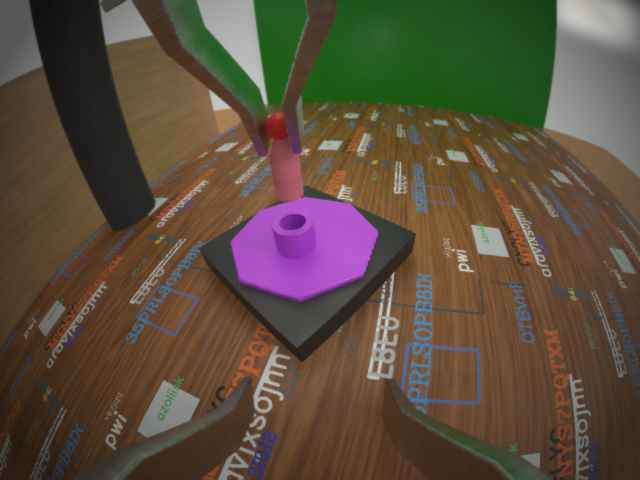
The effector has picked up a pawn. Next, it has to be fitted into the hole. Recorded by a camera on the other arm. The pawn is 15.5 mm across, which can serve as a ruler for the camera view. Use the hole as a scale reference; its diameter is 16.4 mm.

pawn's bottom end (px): (290, 195)
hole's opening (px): (292, 221)
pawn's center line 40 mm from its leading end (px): (279, 126)
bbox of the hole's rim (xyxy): [278, 213, 305, 230]
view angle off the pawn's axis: 60°
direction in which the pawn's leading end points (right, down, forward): [0.08, 0.76, 0.65]
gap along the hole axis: 17 mm
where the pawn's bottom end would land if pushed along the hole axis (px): (294, 219)
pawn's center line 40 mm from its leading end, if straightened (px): (279, 126)
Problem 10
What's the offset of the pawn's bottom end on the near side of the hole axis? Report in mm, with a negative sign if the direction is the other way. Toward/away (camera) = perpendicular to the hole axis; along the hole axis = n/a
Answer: -1
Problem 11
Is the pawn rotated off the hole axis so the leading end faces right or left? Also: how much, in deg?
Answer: 0°
